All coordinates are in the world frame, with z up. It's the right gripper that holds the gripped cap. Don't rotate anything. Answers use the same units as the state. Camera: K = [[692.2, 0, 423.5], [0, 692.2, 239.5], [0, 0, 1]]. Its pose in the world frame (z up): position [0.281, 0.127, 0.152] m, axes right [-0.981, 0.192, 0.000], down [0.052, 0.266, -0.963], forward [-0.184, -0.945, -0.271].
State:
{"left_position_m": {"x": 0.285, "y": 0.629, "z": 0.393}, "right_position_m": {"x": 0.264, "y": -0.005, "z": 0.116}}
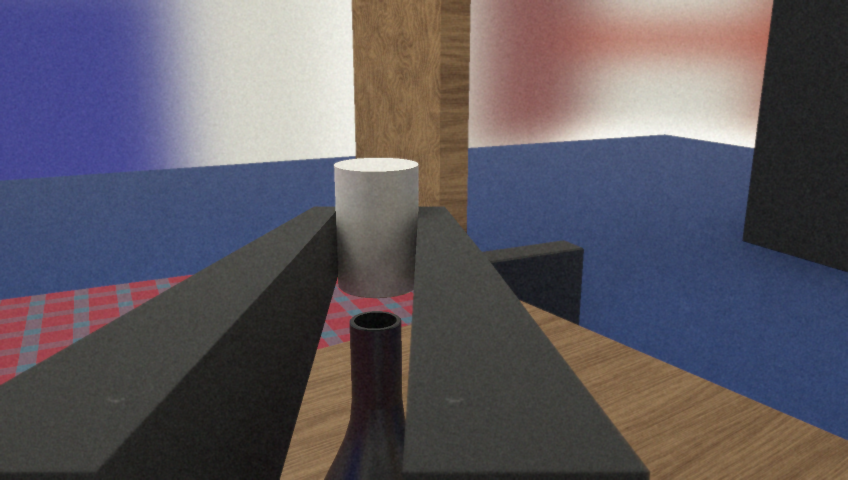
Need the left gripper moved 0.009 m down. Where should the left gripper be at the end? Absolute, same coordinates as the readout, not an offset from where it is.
{"x": 0.285, "y": 0.629, "z": 0.384}
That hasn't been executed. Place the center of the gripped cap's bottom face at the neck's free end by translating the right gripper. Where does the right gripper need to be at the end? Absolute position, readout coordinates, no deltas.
{"x": 0.264, "y": -0.010, "z": 0.107}
